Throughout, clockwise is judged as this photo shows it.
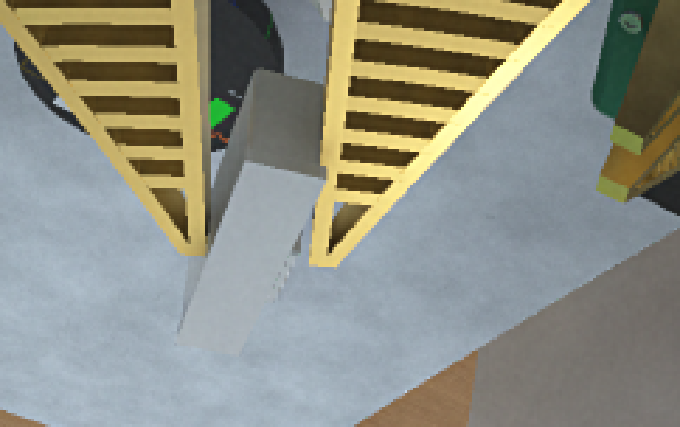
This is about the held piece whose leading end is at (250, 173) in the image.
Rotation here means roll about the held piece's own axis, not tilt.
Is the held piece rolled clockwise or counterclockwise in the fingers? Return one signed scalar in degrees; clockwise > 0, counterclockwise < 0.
13
